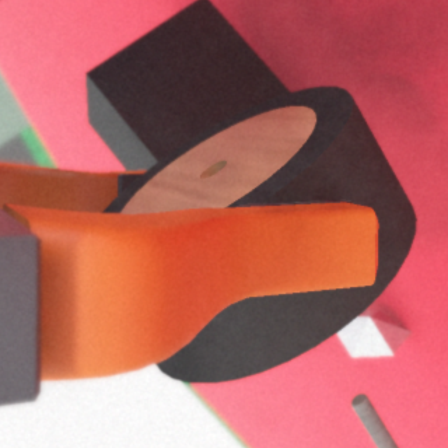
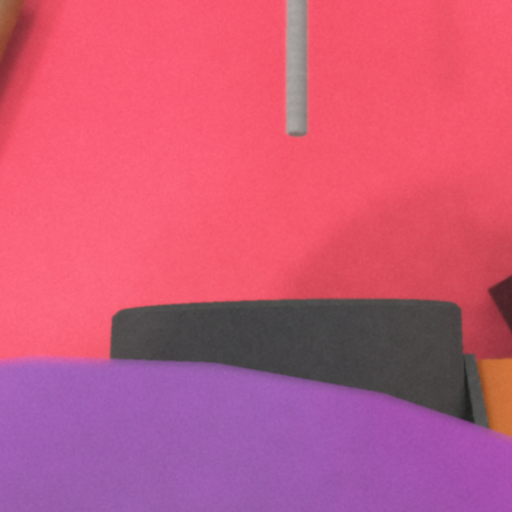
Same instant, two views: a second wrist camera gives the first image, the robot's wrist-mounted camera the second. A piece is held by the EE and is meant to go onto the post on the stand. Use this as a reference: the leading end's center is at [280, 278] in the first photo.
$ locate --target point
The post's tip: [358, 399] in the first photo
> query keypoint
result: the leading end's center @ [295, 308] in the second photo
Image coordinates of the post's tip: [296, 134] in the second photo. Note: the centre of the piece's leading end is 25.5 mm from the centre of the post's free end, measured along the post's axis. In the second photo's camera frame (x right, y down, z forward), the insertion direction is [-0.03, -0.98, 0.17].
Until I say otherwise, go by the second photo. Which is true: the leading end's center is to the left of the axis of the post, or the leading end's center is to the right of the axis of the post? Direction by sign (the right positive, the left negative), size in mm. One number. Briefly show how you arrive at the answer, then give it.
Leading end at [295, 308], post at [296, 134]
Gap along the axis ≈ 25.5 mm
Pushed straight on, it lands at [296, 133]
Its miss has a component of 0.9 px to the left
Scale that way ≈ 6.96 px/mm
Offset = 0.9 / 6.96 = 0.1 mm
=> -0.1
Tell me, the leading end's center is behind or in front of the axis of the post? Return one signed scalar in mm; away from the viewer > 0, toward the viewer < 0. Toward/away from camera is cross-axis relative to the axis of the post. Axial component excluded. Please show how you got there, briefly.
The second photo: leading end at [295, 308], post at [296, 134]
The first photo: leading end at [280, 278], post at [358, 399]
Let g be the gap along the axis, d the offset away from the second photo's camera, and s the offset to the right in the second photo
s ≈ -0.1 mm
In the second photo it looks 24.1 mm out along the axis: 0.95 g + 0.31 d = 24.1
In the first photo it looks -0.5 mm across the axis (right is positive): 0.99 d - 0.15 s = -0.5
Solving: g = 25.5 mm, d = -0.5 mm
=> -0.5
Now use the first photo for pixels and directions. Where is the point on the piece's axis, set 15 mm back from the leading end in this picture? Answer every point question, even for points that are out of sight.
[232, 200]
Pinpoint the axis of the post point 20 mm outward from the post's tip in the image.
[299, 304]
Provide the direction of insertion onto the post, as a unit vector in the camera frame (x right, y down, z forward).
[0.50, 0.83, 0.24]
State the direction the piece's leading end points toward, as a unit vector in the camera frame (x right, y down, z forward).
[0.50, 0.83, 0.24]
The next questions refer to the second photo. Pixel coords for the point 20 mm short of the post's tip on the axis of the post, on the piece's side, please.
[296, 270]
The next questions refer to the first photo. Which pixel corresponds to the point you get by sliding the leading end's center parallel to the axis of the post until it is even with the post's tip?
[356, 401]
